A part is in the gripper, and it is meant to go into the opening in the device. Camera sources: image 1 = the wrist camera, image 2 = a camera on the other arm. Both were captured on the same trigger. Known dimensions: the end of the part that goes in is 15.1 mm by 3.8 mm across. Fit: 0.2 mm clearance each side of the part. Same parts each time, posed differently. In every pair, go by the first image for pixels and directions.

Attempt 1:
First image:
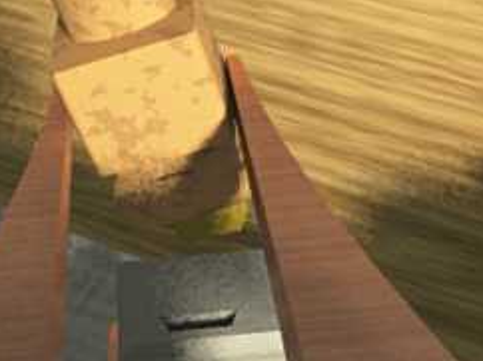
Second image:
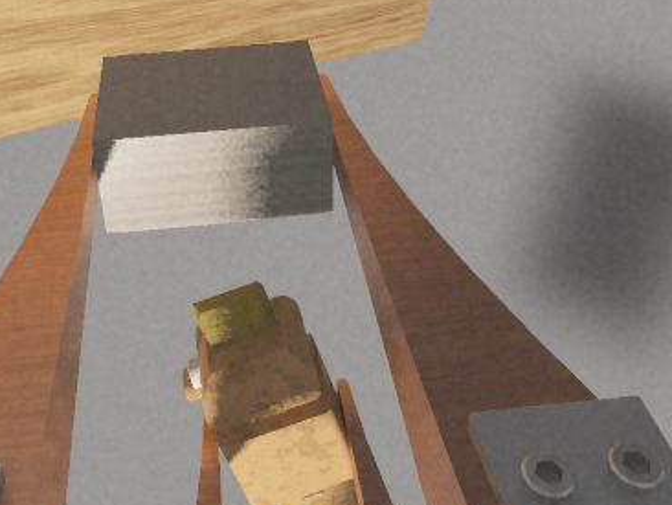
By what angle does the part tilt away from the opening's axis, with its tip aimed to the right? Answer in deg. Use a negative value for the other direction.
15
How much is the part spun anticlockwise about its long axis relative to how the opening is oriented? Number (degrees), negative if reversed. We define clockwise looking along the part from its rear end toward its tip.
-3
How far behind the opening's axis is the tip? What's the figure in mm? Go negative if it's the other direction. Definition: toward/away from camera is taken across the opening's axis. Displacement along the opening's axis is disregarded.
0
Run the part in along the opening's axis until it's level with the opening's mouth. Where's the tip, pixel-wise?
[216, 318]
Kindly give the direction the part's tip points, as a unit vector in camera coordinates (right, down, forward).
[0.32, 0.80, 0.50]

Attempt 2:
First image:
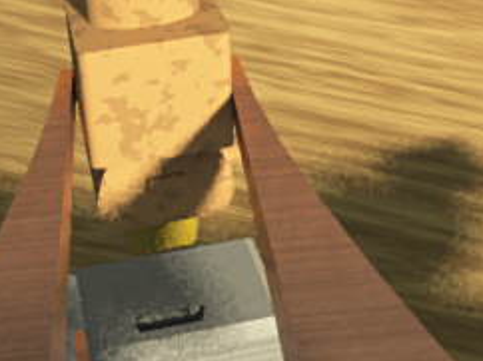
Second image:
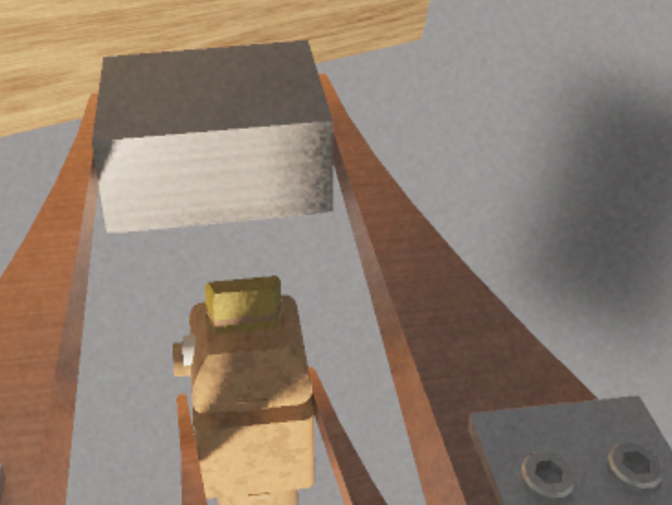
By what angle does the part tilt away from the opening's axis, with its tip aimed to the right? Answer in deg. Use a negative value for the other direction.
0
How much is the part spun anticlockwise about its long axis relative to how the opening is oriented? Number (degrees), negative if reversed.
0
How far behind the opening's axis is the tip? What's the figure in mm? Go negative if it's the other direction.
0
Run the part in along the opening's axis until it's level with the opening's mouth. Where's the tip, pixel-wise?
[169, 319]
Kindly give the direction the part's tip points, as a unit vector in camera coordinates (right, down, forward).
[0.06, 0.87, 0.48]

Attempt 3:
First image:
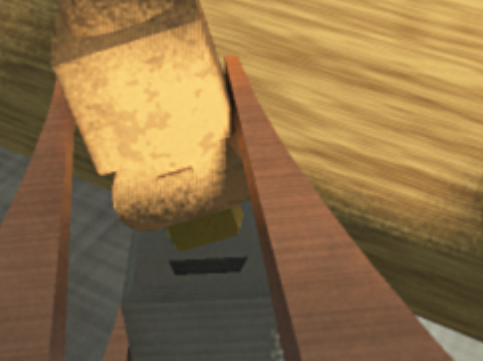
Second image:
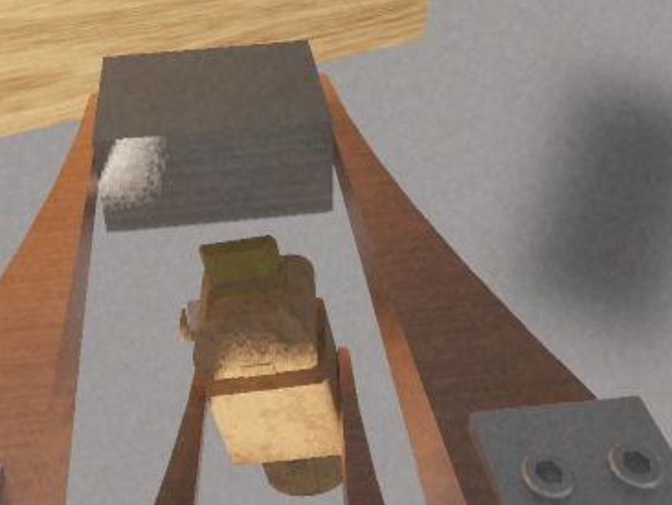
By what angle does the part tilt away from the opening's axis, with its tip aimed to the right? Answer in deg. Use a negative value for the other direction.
11
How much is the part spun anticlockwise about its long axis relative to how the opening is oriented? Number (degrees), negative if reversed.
7
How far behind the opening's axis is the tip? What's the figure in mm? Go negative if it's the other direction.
-2
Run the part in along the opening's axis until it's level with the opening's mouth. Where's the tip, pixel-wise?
[212, 271]
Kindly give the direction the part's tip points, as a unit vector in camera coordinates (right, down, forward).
[0.30, 0.84, 0.45]

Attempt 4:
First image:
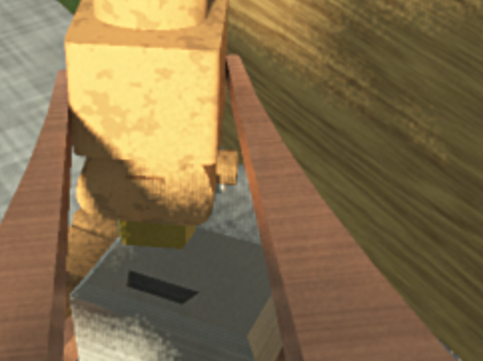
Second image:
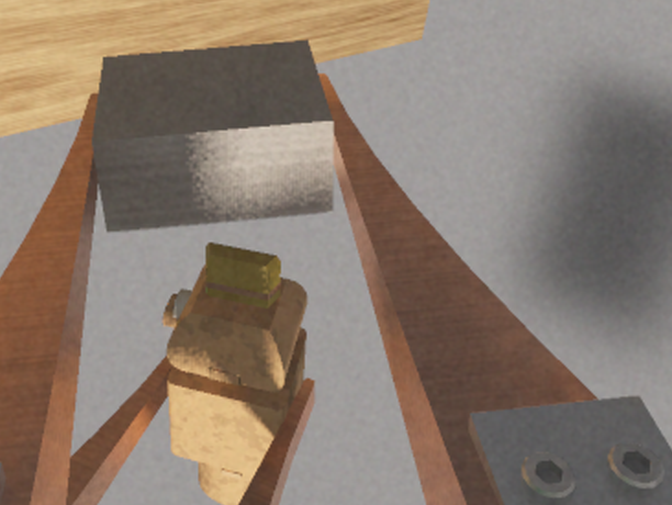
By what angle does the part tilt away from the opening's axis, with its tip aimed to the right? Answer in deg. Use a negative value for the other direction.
-3
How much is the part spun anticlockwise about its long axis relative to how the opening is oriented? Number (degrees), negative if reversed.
20
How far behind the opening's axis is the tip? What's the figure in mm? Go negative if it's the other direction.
0
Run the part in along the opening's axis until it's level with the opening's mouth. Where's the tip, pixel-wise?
[158, 287]
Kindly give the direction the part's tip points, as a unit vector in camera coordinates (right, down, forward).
[0.01, 0.86, 0.50]

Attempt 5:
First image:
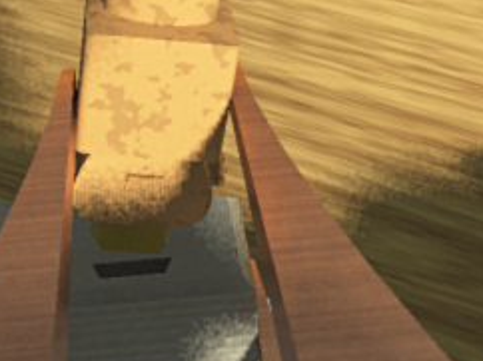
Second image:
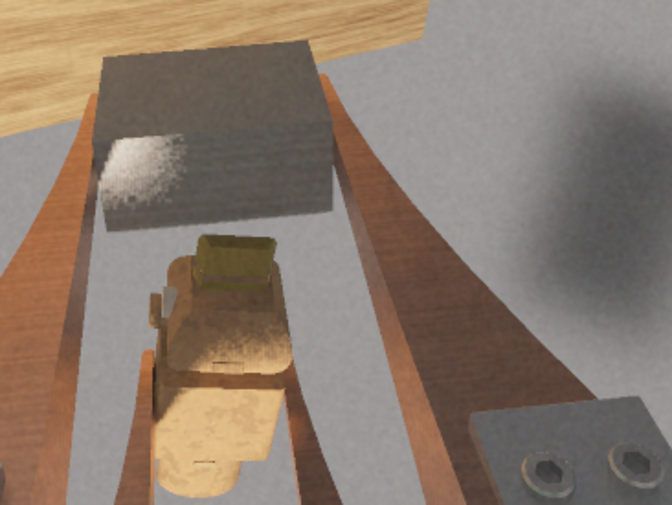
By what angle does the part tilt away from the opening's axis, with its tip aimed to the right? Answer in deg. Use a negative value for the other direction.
-11
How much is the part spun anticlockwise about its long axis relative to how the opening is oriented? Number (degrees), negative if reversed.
0
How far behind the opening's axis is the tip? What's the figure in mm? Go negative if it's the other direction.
-2
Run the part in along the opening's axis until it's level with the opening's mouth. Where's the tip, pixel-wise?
[132, 274]
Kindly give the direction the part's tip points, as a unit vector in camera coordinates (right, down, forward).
[-0.13, 0.89, 0.44]

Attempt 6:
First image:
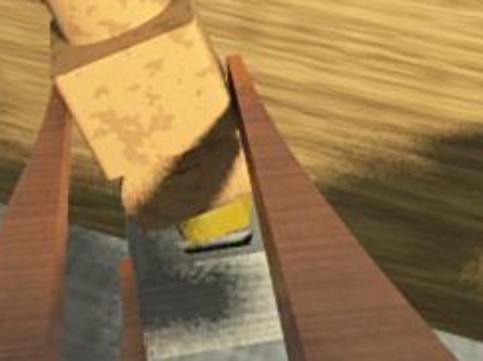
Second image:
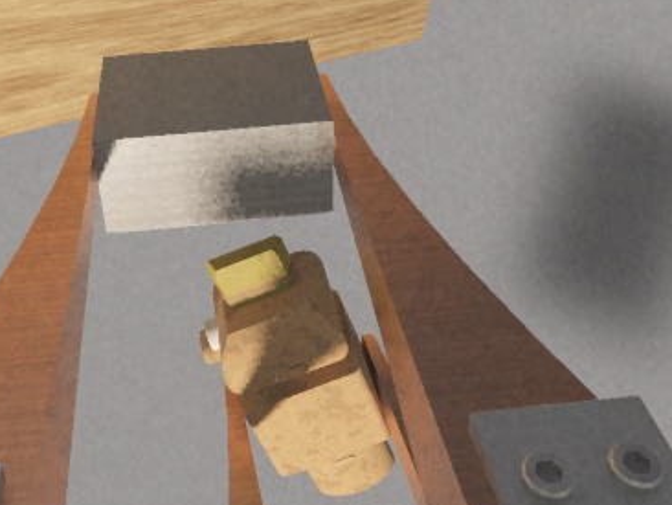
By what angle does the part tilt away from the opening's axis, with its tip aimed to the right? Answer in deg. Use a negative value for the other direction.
18
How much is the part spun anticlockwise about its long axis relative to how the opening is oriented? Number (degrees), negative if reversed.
-3
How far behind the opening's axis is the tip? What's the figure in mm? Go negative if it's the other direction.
-5
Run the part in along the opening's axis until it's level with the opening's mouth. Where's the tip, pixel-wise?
[220, 259]
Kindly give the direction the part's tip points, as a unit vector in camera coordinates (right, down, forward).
[0.37, 0.80, 0.48]
